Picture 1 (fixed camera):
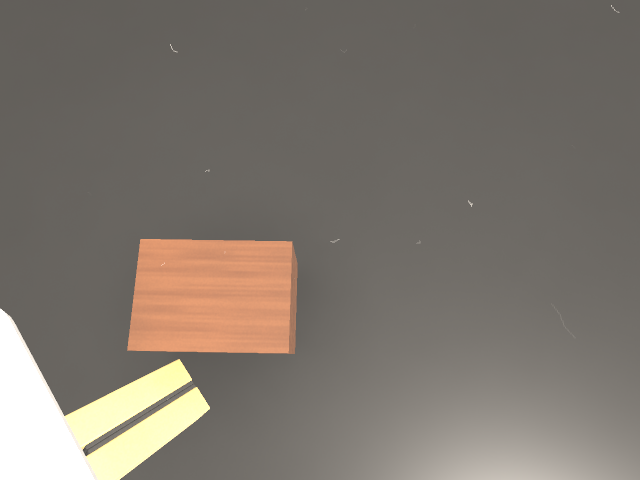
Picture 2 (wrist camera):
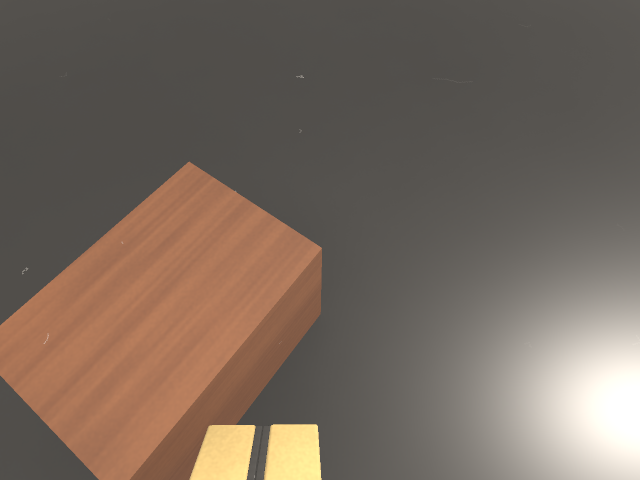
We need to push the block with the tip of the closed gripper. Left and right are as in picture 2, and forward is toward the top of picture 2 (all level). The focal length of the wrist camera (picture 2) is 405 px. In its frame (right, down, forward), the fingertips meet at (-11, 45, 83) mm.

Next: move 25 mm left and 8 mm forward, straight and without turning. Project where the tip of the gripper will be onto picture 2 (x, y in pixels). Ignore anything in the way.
(151, 416)

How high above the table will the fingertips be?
28 mm

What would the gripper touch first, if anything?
The block

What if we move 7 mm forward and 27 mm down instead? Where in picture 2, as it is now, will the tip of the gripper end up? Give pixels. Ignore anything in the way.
(278, 430)
